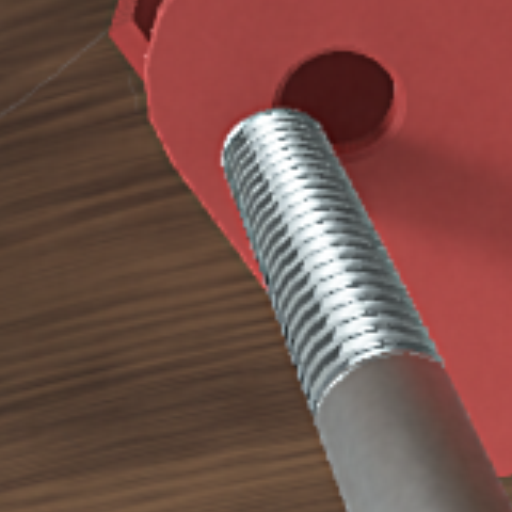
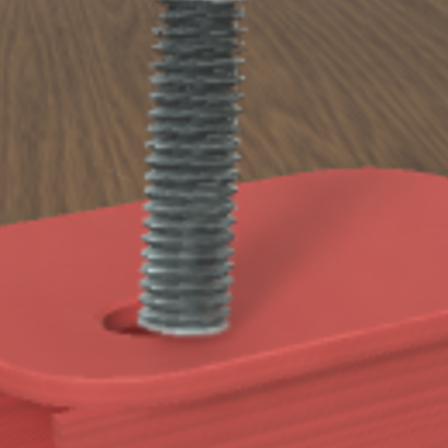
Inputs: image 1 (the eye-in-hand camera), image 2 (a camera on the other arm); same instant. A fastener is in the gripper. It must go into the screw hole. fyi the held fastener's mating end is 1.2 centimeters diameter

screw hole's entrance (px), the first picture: (339, 107)
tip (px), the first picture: (273, 150)
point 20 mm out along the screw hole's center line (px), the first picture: (362, 191)
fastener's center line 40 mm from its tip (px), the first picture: (381, 398)
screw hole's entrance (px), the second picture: (151, 314)
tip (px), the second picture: (183, 326)
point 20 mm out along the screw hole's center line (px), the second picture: (142, 165)
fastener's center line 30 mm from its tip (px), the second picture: (196, 85)
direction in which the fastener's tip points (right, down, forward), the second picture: [-0.07, 0.96, 0.26]
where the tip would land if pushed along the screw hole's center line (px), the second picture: (184, 334)
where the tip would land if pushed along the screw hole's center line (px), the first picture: (272, 146)
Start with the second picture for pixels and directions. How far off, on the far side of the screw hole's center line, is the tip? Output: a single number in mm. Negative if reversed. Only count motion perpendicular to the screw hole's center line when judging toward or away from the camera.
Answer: -8
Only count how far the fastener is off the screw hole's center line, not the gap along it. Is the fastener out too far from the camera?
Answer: No
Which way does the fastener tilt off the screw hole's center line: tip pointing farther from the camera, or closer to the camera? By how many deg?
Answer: closer, 9.2 deg
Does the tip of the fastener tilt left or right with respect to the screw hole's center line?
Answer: left
